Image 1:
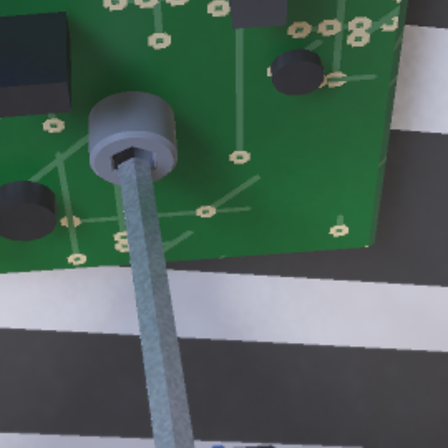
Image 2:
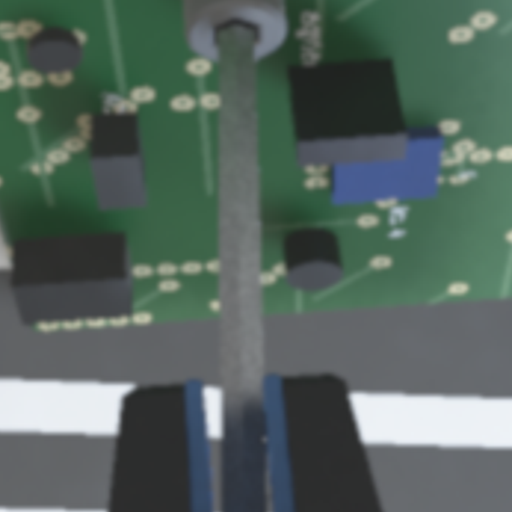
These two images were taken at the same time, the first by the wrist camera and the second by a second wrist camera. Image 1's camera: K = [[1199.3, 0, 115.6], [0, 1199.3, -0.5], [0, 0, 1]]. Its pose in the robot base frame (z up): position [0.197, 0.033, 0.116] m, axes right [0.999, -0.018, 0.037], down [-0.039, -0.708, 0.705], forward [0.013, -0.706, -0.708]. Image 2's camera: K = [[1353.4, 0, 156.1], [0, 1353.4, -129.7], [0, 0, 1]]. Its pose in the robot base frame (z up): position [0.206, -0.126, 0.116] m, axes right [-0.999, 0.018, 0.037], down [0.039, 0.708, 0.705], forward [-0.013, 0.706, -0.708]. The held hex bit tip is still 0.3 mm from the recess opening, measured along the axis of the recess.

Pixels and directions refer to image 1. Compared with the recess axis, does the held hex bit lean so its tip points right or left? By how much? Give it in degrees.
4° left
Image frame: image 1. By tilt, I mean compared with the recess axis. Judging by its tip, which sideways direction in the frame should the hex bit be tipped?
Right
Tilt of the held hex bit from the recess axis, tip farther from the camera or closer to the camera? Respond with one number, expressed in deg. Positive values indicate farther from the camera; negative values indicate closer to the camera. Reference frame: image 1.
4
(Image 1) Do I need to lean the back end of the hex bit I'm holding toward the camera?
No.
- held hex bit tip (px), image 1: (133, 167)
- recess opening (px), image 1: (133, 162)
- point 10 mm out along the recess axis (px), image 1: (139, 265)
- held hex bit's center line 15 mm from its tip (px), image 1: (156, 319)
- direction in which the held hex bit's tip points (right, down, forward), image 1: [-0.10, -0.65, 0.76]
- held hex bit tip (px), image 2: (236, 35)
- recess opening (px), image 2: (236, 35)
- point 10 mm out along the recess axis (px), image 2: (247, 151)
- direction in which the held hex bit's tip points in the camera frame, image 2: [0.02, -0.76, 0.65]
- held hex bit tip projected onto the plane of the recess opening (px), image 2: (236, 32)
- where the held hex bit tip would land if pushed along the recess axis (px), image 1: (133, 165)
